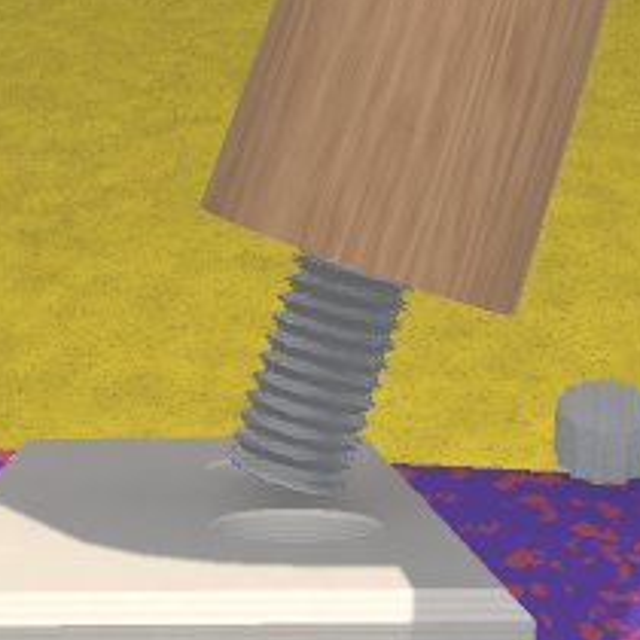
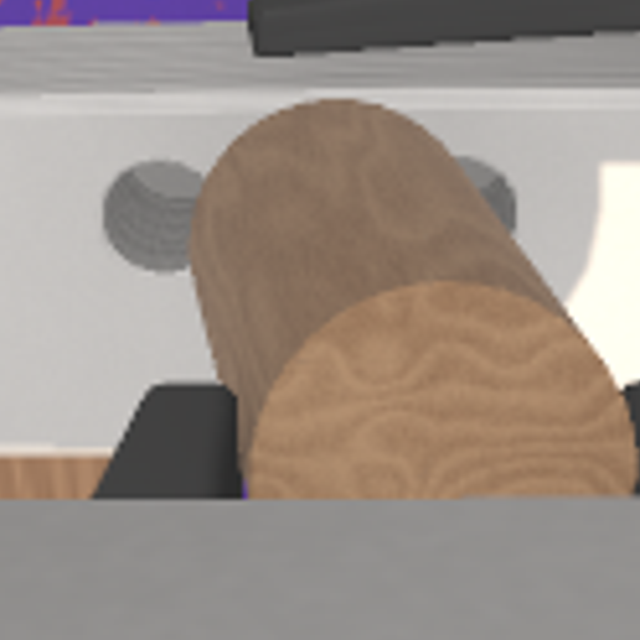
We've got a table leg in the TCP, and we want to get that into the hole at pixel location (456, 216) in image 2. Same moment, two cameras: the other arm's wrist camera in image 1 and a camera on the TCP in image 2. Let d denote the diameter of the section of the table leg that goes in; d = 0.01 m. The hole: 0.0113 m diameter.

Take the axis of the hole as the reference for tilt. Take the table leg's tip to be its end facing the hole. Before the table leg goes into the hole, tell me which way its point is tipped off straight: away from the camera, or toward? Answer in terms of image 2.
Away
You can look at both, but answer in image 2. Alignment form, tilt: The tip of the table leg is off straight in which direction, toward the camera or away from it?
The tip is off straight by 19° away from the camera.
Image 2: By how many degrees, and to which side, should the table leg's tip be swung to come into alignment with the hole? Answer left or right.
5 degrees, right
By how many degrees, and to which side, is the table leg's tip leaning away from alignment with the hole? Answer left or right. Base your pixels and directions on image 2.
5 degrees, left
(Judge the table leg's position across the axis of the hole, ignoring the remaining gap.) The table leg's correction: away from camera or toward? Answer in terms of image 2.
Toward the camera.
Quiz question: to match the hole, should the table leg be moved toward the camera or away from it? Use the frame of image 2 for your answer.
Toward it
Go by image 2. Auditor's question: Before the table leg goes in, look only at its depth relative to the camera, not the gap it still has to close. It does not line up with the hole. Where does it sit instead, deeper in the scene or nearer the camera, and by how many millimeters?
Deeper in the scene, 0.7 mm
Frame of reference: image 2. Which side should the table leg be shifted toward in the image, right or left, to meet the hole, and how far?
Right, 12.1 mm
